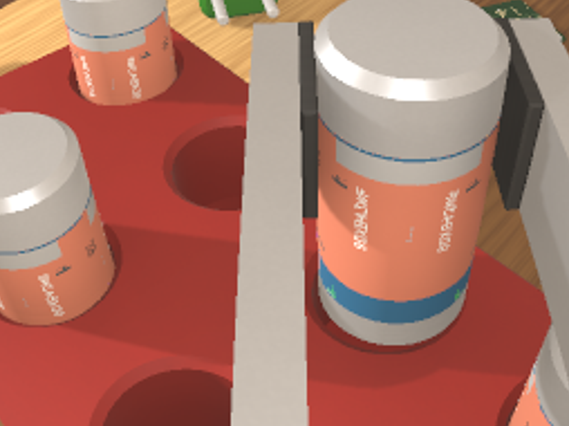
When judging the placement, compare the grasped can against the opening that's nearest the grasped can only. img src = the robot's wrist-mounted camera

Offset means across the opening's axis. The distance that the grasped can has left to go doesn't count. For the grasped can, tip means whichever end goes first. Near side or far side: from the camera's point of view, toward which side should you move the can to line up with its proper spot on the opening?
Far side
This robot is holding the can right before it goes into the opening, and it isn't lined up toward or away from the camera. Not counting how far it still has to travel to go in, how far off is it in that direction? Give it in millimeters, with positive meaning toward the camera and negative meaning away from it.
+4.3 mm
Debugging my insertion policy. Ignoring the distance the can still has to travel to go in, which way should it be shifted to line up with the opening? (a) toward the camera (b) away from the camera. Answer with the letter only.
b
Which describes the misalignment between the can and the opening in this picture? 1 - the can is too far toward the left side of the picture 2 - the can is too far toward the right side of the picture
2
